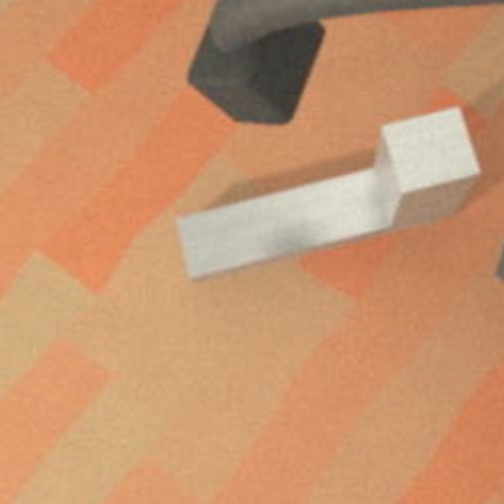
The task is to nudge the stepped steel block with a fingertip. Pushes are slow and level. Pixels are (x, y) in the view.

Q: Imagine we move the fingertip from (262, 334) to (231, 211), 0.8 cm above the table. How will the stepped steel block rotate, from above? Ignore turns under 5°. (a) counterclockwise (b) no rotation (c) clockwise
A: c
